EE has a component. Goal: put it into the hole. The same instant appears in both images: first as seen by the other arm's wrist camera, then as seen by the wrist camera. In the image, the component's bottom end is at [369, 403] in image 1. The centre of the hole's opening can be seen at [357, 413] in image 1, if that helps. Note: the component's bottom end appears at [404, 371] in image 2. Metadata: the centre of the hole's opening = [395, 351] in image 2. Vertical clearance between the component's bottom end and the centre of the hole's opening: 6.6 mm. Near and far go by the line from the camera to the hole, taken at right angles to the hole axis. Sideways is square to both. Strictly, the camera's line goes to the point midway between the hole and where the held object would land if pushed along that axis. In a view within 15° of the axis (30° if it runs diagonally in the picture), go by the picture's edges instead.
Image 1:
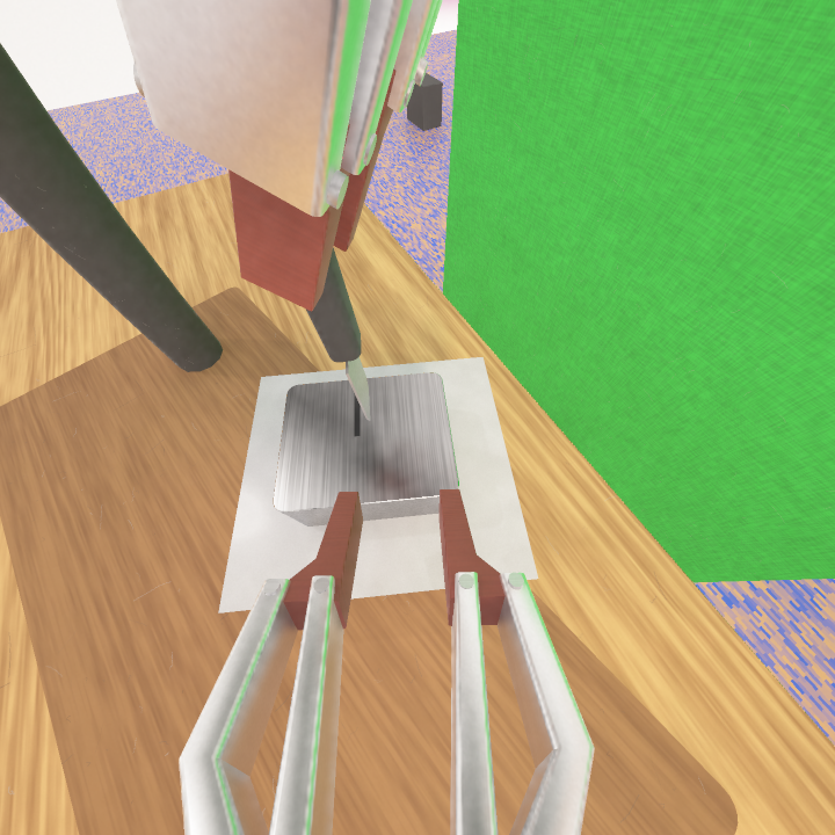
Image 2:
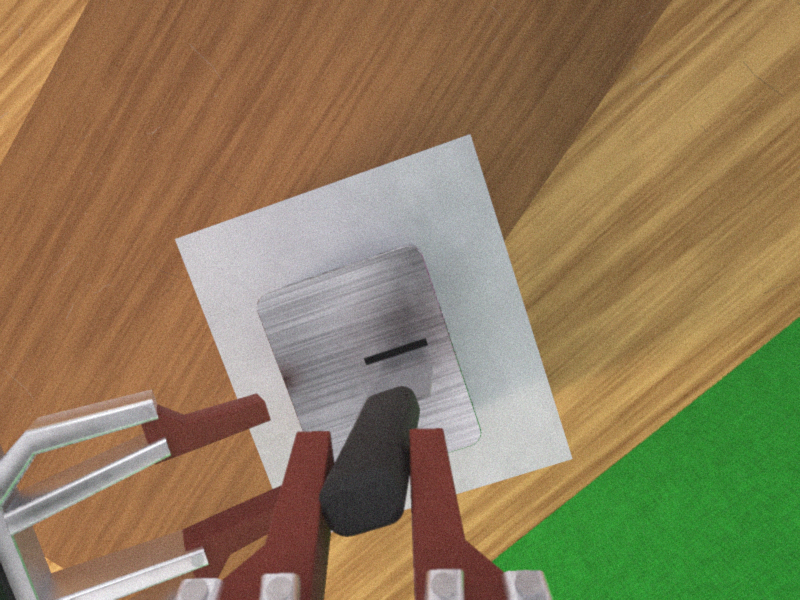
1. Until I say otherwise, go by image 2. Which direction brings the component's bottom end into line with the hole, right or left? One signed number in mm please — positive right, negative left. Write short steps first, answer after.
Tip at [404, 371], hole at [395, 351]
Gap along the axis ≈ 6.6 mm
Pushed straight in, it lands at [405, 367]
Its miss has a component of 9.3 px right
Scale that way ≈ 2.29 px/mm
Offset = 9.3 / 2.29 = 4.1 mm
=> -4.1
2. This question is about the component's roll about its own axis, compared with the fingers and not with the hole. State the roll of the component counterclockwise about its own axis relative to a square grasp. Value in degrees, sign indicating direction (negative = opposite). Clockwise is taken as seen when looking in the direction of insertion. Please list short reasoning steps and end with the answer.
Across its tip, its midline runs from [382, 378] to [427, 363]
Square in the fingers, that would run from [380, 371] to [428, 371]
So it's rolled about 19° counterclockwise
=> 19
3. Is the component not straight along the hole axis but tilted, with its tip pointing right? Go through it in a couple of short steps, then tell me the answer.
Tip at [404, 371]
50 mm back along its center line: [392, 408]
If it were straight, that would be at [400, 410]
The difference has a component of 8.3 px left
At about 3.02 px/mm, that's 8.3 / 3.02 = 2.7 mm
Its rear end leans asin(2.7 / 50) = 3° that way, so its tip points right
=> yes
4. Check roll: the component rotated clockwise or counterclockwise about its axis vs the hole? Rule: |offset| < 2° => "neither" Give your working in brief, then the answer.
Across its tip, its midline runs from [382, 378] to [427, 363]
Matched to the hole, that would run from [381, 378] to [427, 363]
So it's rolled about 1° counterclockwise
=> neither
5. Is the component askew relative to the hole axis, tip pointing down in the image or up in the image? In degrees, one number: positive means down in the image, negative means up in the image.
1
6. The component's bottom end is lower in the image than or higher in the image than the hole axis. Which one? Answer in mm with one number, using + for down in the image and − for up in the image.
6.9
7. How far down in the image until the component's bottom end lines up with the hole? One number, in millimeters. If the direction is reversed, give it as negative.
-6.9
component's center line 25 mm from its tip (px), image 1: [359, 379]
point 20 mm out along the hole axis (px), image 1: [349, 394]
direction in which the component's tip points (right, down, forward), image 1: [0.05, 0.44, 0.90]
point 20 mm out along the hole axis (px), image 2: [393, 362]
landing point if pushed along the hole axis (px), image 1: [370, 409]
